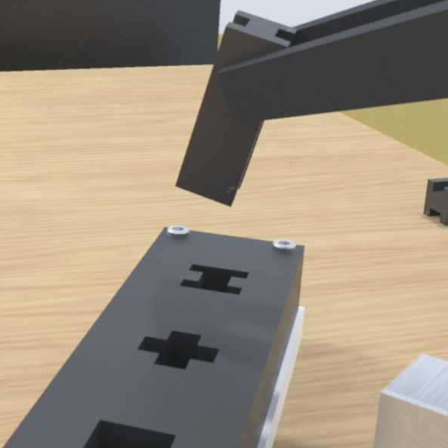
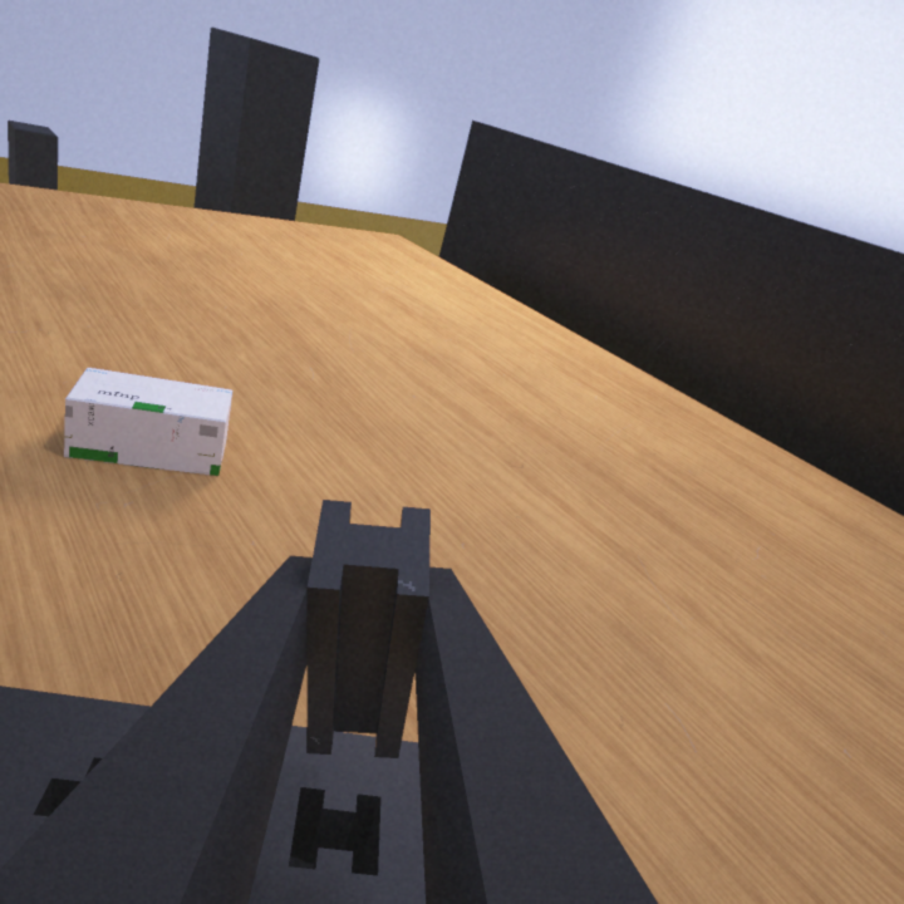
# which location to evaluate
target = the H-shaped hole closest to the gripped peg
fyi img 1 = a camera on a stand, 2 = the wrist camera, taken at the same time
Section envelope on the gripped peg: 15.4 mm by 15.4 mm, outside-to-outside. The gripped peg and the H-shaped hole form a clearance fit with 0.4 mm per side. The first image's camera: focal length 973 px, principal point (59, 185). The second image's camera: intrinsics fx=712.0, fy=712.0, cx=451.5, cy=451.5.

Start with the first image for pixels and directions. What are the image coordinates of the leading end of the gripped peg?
(209, 184)
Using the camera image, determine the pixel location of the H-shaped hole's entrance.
(215, 278)
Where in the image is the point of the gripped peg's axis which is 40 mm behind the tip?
(255, 46)
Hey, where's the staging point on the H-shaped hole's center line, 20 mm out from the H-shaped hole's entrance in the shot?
(219, 210)
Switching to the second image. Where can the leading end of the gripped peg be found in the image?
(356, 713)
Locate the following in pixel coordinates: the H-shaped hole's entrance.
(337, 829)
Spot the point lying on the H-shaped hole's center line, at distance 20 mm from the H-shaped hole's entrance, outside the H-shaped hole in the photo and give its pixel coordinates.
(357, 757)
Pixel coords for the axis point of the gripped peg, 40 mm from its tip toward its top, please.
(370, 569)
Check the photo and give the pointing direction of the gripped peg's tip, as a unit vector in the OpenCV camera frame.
[-0.14, 0.74, 0.66]
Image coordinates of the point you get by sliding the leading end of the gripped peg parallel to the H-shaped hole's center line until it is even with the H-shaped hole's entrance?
(329, 814)
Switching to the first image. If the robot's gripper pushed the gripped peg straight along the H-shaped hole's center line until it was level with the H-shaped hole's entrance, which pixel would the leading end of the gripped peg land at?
(203, 279)
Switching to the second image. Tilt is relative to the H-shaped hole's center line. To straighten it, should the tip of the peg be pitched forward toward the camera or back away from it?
The tip should be pitched forward toward the camera.
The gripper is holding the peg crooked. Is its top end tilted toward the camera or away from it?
toward
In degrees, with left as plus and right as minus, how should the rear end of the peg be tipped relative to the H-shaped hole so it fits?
-5°
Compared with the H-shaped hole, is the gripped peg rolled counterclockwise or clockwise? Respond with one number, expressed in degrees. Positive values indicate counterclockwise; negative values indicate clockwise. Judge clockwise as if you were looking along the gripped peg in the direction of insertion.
0
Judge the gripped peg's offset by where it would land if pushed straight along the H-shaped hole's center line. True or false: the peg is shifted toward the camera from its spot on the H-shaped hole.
False
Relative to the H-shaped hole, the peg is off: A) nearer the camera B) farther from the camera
B
